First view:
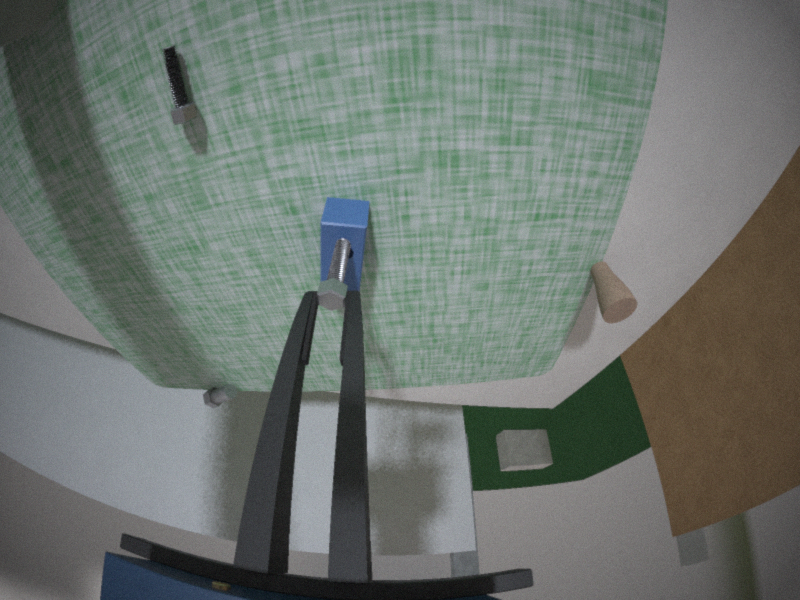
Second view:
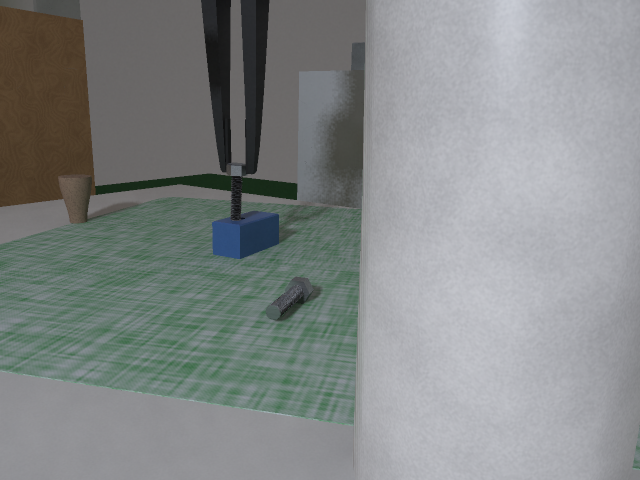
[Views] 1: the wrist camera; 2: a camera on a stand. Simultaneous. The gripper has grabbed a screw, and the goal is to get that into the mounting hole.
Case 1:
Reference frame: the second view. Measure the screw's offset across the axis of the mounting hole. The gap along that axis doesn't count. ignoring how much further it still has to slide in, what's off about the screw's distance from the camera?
it's too close

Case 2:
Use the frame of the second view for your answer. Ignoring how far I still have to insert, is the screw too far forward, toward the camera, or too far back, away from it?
It's too far forward.

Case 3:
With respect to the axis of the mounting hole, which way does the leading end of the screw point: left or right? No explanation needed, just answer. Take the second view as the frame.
left

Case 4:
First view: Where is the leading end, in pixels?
(343, 243)

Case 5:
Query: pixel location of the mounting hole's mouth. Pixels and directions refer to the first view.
(345, 253)

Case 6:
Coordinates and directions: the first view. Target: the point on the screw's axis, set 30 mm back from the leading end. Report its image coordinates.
(334, 285)

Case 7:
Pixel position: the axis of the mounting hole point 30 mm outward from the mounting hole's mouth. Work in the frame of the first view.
(340, 295)

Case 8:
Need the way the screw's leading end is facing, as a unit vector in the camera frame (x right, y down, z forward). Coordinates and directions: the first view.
[0.03, -0.75, 0.66]

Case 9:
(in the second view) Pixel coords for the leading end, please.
(235, 219)

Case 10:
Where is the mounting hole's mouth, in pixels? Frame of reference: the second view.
(239, 218)

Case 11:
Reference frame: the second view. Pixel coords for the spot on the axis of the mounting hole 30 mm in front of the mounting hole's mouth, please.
(238, 176)

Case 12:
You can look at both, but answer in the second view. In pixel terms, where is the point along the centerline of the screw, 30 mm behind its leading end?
(236, 177)

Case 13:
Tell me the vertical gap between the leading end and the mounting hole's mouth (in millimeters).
0.3 mm

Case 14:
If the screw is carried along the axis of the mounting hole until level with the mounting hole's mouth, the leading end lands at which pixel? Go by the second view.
(235, 220)

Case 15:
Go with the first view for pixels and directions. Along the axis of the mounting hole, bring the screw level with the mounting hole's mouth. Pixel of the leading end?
(343, 243)
